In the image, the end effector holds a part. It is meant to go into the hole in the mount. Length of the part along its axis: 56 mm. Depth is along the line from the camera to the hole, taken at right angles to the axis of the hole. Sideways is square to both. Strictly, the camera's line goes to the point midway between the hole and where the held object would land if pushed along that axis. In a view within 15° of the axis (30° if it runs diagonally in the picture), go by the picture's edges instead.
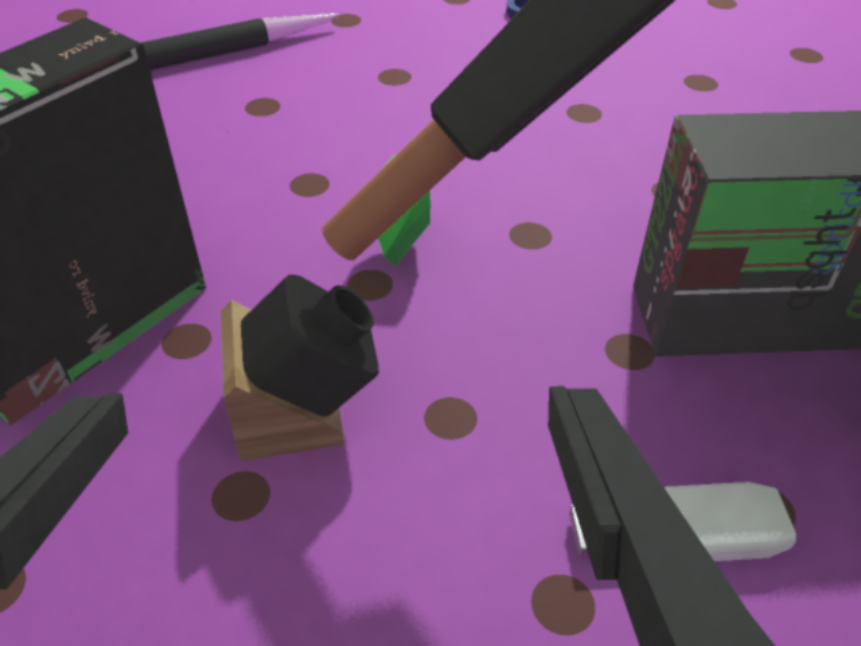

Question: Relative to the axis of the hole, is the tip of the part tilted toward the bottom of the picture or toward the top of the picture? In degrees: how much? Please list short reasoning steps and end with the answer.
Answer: Tip at (339, 242)
30 mm back along its center line: (426, 160)
If it were straight, that would be at (425, 160)
The difference has a component of 0.4 px toward the bottom of the picture
At about 4.41 px/mm, that's 0.4 / 4.41 = 0.1 mm
Its rear end leans asin(0.1 / 30) = 0° that way
=> 0°
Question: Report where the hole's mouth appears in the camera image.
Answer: (353, 307)
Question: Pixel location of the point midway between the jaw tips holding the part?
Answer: (460, 133)
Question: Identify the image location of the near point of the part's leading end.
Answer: (331, 248)
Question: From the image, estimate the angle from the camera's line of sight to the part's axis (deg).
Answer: 66°
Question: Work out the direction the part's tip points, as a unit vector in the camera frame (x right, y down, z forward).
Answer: [-0.71, 0.59, 0.40]
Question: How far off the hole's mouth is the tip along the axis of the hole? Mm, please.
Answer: 8.4 mm
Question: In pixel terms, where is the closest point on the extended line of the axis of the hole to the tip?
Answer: (376, 286)
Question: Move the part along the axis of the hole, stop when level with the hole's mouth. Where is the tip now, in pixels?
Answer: (316, 263)
